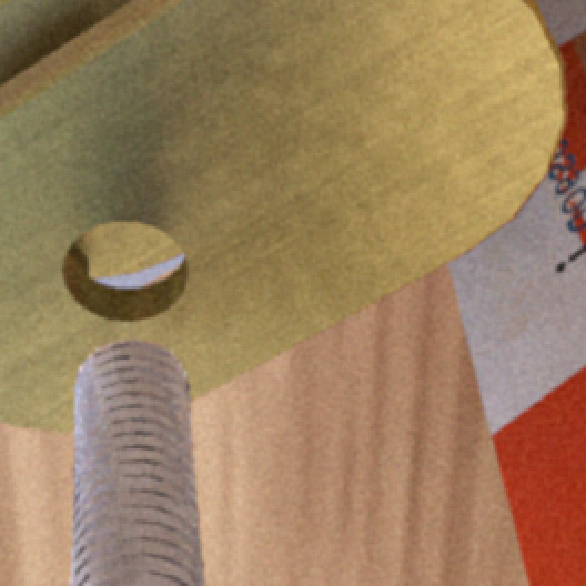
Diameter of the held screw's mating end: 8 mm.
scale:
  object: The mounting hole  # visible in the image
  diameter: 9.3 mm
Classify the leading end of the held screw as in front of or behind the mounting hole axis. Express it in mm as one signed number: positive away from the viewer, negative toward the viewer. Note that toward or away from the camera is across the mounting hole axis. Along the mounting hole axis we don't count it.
+3

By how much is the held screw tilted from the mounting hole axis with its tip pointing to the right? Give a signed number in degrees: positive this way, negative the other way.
-2

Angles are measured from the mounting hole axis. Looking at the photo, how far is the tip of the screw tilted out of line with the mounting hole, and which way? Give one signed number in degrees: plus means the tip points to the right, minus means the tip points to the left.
-2°

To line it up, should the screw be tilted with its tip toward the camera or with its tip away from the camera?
Tilt it 5° with its tip toward the camera.

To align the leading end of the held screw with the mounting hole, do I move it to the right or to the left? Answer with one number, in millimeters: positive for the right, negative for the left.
-1

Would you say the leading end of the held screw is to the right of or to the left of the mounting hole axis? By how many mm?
Right, 1 mm

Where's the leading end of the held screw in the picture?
[131, 382]

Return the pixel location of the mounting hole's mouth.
[125, 272]

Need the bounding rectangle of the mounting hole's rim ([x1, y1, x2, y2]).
[62, 221, 188, 321]

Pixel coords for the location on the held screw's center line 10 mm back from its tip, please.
[134, 484]

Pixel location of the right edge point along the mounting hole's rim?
[188, 275]

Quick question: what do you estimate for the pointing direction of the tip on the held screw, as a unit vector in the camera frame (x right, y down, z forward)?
[-0.01, -0.40, 0.92]

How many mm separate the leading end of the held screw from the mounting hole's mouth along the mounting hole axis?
9 mm

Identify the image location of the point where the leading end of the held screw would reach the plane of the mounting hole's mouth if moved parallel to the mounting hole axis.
[135, 301]

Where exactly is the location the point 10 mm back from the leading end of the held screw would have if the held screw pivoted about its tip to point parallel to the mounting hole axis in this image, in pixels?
[127, 493]
